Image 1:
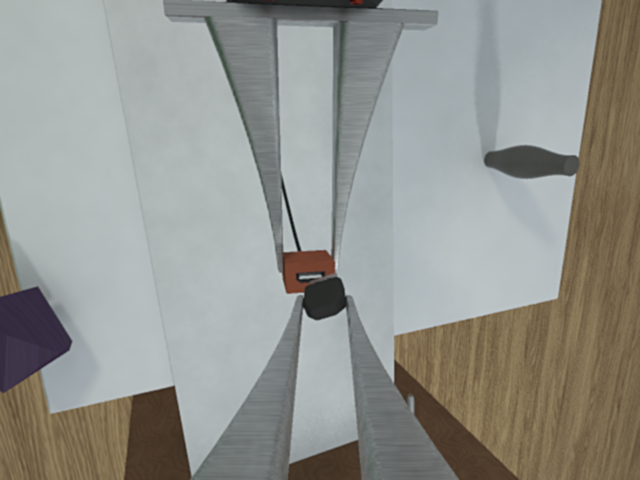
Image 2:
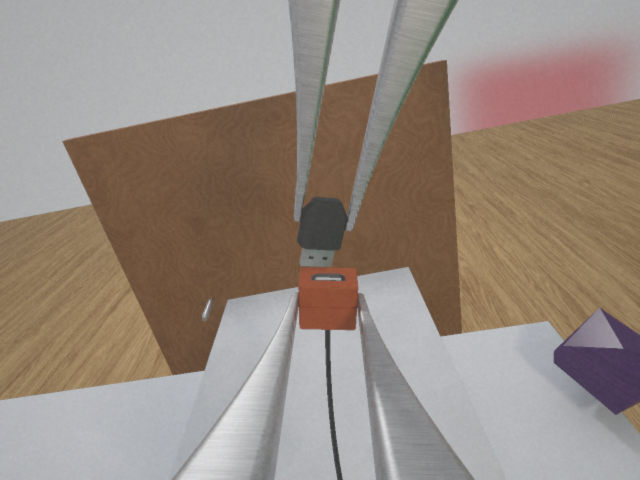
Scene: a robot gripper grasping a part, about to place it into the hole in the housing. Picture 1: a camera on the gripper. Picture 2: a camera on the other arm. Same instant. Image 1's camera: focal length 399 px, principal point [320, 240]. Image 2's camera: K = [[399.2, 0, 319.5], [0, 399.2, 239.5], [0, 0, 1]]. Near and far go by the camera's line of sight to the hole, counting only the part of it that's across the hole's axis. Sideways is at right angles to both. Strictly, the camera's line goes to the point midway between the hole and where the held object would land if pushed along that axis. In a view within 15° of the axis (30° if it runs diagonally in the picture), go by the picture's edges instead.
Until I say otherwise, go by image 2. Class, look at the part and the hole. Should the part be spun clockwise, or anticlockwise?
clockwise

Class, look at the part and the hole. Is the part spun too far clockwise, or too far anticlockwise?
anticlockwise

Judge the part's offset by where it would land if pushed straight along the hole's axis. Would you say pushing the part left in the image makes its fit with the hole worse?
Yes

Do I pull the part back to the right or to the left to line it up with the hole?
right

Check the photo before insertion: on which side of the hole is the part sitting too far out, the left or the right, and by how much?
The left, 6.0 mm

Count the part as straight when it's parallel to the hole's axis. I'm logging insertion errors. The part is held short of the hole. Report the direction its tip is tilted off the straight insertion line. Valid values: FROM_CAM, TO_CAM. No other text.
TO_CAM

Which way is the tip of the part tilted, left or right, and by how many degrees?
Left, 10 degrees

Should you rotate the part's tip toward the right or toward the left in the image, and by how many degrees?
Toward the right, 10°

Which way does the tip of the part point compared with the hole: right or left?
Left
